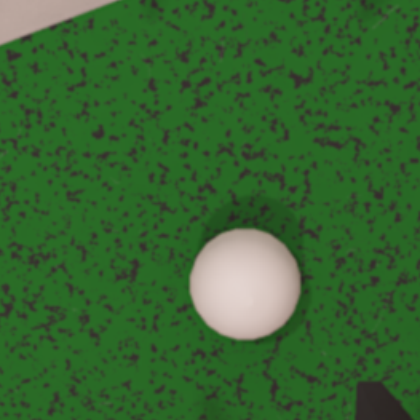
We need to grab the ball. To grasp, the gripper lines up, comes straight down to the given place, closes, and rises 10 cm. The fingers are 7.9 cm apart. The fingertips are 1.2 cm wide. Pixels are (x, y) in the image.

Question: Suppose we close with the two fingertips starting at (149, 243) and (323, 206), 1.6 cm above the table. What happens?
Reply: A finger catches its edge, and pushes it aside.
